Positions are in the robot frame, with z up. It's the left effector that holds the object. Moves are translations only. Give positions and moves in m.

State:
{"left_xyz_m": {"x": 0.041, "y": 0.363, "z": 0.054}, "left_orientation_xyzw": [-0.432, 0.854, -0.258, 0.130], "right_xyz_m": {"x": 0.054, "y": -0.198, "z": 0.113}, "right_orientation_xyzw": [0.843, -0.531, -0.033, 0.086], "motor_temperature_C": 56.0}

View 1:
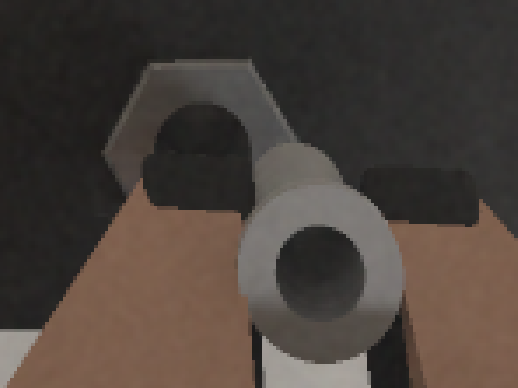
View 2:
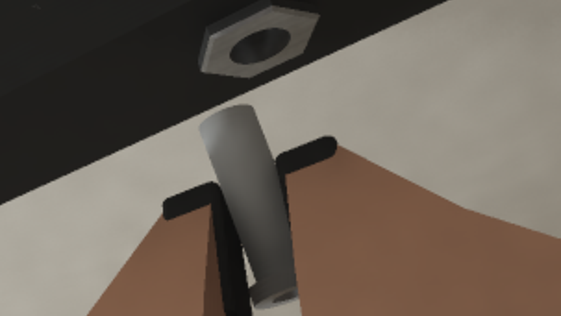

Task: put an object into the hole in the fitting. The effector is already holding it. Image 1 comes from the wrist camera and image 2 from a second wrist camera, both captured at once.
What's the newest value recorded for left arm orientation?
[-0.432, 0.854, -0.258, 0.130]

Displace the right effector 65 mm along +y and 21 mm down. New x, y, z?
{"x": 0.054, "y": -0.133, "z": 0.092}
